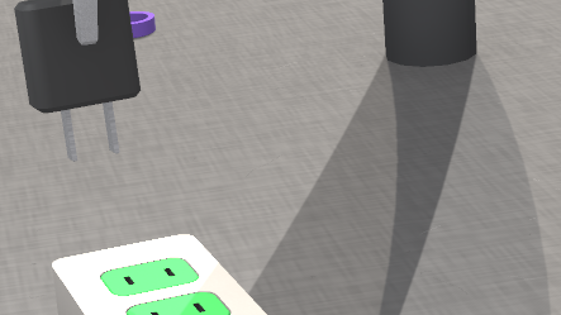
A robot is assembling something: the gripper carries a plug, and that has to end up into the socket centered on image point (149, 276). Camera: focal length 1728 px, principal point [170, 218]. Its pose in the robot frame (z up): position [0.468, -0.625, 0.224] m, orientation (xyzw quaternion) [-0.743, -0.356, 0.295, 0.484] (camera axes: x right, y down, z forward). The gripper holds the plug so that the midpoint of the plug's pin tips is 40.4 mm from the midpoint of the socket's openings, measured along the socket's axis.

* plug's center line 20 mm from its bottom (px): [83, 89]
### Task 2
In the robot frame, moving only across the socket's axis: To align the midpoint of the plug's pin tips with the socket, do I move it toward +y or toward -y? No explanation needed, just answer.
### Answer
+y
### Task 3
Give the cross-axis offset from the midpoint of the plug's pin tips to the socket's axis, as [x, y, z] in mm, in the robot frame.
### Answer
[5.3, 11.3, 0.0]
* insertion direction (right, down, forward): [0.09, 0.93, 0.36]
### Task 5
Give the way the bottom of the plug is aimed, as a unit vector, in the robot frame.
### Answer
[0.14, -0.04, -0.99]
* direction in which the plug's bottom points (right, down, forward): [0.14, 0.97, 0.22]
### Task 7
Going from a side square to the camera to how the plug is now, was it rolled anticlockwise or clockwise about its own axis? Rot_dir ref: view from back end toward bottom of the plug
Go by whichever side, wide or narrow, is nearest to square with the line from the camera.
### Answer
anticlockwise
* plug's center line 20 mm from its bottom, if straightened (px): [86, 90]
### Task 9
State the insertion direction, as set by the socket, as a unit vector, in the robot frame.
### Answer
[0.00, 0.00, -1.00]
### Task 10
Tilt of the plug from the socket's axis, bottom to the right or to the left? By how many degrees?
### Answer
2° right
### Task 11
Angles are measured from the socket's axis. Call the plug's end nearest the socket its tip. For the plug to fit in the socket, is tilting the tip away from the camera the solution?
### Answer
Yes
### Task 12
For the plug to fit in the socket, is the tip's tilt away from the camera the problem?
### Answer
No
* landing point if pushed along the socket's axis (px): [108, 282]
